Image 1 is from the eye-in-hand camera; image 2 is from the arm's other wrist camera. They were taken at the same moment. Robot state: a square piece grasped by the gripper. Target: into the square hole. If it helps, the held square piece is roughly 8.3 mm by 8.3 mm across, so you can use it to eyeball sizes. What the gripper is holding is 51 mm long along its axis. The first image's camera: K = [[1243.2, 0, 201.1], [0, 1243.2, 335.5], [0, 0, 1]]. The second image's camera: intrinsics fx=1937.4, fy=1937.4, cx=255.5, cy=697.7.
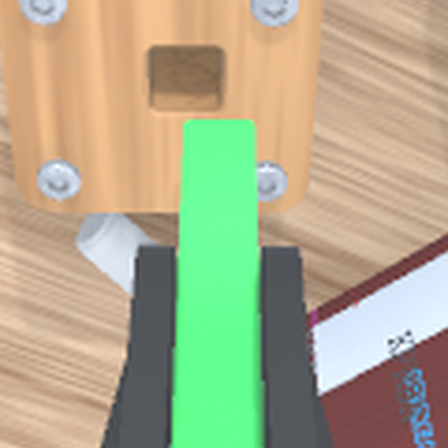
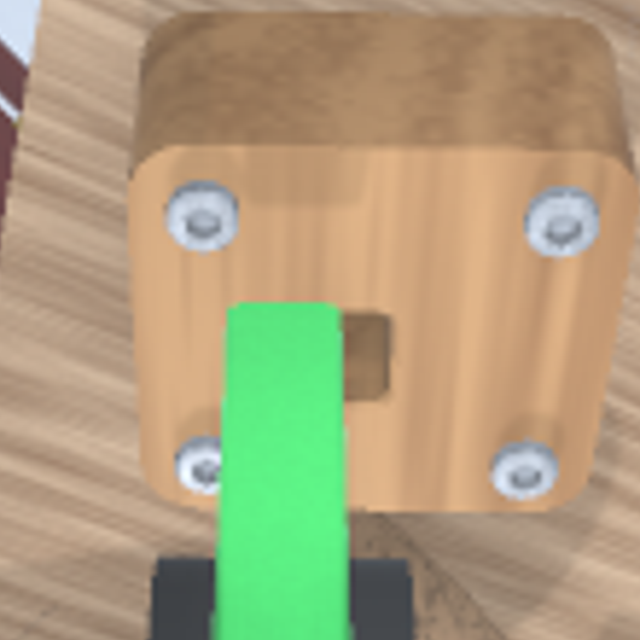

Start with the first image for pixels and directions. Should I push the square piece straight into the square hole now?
No. Tilt the square piece's rear end 4° towards the camera, pivoting on its tip. Shift the square piece 4 mm left and 6 mm towards the camera. Then push it straight in.
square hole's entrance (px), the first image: (185, 81)
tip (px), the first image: (219, 148)
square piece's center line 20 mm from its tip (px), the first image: (218, 265)
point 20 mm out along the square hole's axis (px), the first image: (182, 181)
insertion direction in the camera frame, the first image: [0.01, -0.67, 0.74]
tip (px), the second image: (283, 351)
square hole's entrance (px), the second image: (334, 360)
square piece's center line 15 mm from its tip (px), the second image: (282, 483)
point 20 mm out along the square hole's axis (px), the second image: (336, 546)
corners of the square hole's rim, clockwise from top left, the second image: (278, 314), (394, 316), (388, 404), (277, 403)
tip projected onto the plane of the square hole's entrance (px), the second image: (284, 302)
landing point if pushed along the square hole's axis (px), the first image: (218, 122)
